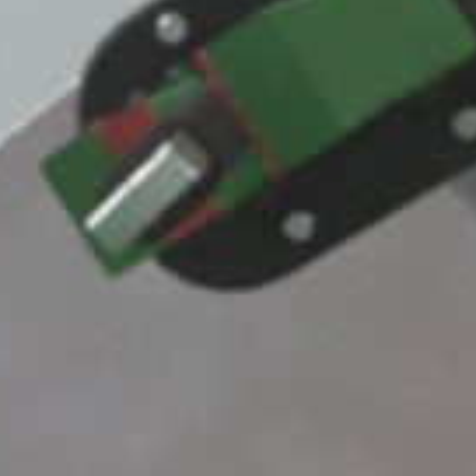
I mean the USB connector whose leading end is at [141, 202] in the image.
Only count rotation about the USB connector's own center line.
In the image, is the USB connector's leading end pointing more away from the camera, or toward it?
Toward
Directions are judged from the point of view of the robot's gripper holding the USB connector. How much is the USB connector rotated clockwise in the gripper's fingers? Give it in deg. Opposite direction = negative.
11
